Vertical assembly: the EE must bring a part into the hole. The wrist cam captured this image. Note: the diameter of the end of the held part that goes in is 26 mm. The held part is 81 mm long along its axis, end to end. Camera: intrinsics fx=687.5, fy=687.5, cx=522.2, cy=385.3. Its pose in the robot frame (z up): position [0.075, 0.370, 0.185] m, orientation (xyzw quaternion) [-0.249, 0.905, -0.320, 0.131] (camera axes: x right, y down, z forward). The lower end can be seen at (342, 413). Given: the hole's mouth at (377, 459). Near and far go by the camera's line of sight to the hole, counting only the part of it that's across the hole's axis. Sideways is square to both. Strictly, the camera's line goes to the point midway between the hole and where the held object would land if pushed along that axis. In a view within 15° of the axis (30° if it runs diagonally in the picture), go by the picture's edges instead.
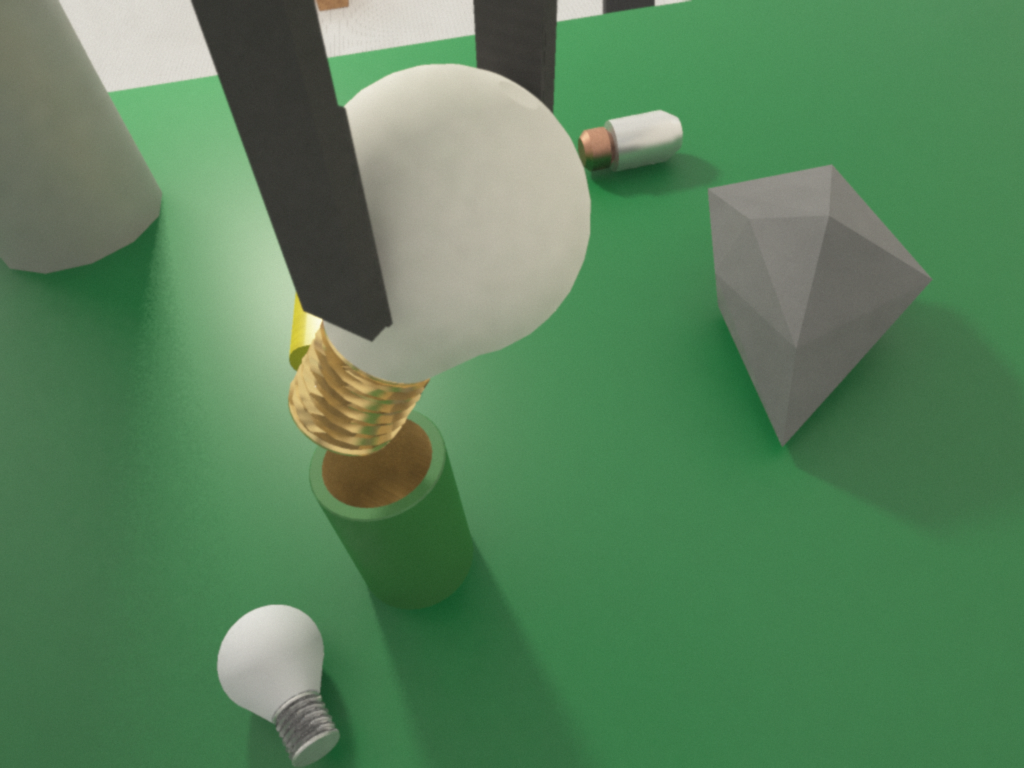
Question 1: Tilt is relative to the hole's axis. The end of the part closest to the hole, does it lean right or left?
It leans left.
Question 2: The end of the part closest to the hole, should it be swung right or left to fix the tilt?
It should be swung right.
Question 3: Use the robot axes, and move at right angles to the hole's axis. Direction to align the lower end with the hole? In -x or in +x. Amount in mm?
6 mm -x
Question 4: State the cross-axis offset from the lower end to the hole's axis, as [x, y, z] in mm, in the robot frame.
[-5.7, -0.1, 0.0]
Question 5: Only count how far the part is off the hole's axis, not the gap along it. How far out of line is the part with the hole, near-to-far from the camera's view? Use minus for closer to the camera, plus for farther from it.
+5 mm
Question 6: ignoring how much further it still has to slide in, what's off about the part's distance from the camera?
it's too far
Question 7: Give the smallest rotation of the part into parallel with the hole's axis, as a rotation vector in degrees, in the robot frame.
[-24, 25, 0]
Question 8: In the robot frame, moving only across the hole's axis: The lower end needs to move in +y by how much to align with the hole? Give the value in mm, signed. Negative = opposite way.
0
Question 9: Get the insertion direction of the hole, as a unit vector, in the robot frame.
[0.00, 0.00, -1.00]
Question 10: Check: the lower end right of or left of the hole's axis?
left
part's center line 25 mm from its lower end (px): (383, 338)
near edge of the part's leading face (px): (355, 455)
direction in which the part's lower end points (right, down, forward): [-0.50, 0.64, 0.59]
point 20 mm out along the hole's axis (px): (355, 407)
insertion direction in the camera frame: [0.08, 0.64, 0.76]
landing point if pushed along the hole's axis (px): (359, 449)
